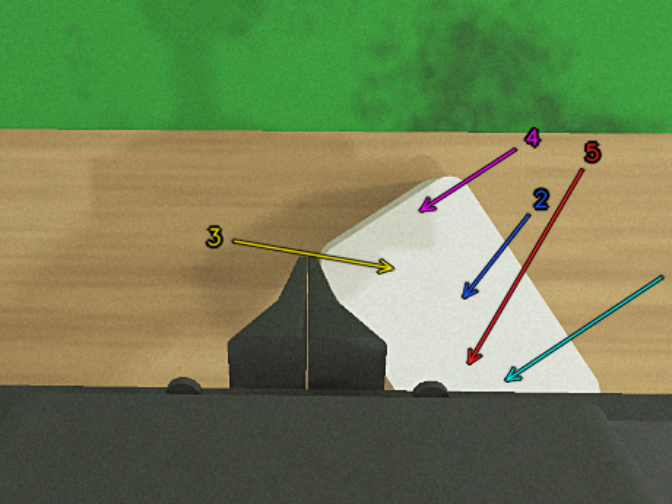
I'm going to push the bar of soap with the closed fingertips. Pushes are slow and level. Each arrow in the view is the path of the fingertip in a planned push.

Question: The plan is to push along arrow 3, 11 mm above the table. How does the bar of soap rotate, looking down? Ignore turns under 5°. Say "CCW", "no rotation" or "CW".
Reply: CW
